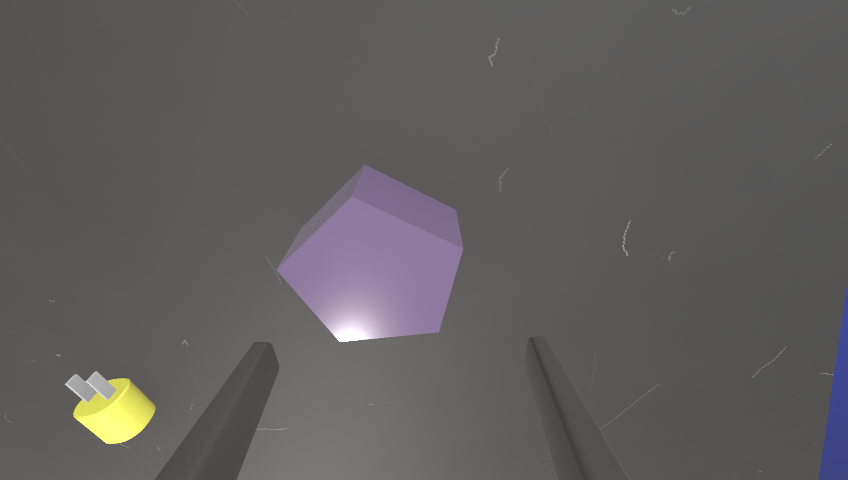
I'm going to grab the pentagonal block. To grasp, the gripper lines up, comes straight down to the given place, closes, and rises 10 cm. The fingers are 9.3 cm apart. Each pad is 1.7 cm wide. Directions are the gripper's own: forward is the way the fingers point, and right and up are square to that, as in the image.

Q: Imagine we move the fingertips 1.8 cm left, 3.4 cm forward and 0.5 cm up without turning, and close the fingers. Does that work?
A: Yes.
